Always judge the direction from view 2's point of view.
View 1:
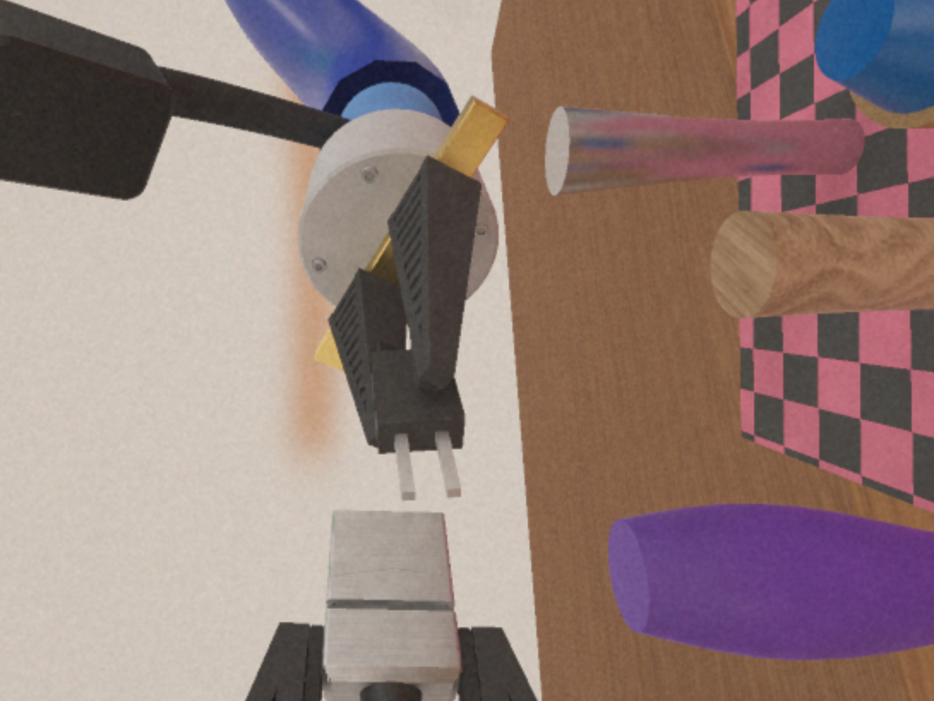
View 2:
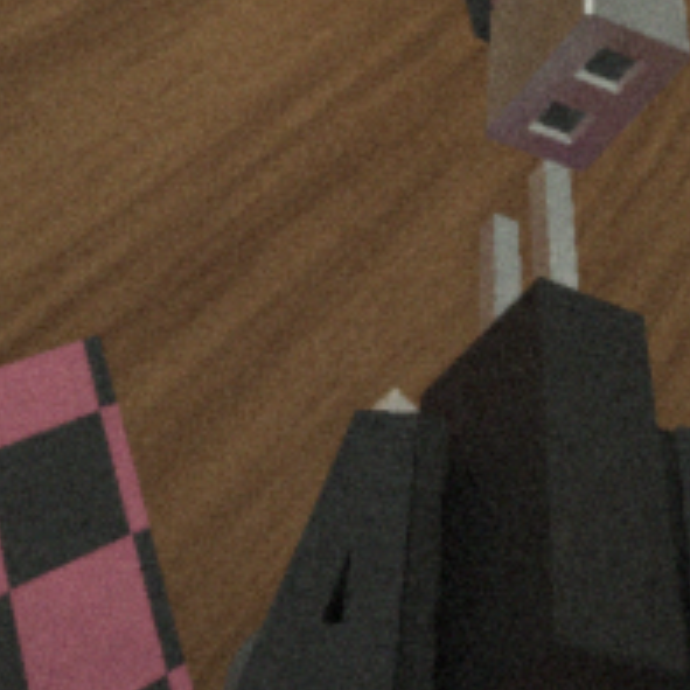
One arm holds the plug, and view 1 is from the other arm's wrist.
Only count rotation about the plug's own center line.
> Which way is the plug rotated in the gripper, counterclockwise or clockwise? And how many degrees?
Clockwise, 29°

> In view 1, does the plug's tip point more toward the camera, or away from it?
Toward

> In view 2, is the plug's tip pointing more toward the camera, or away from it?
Away
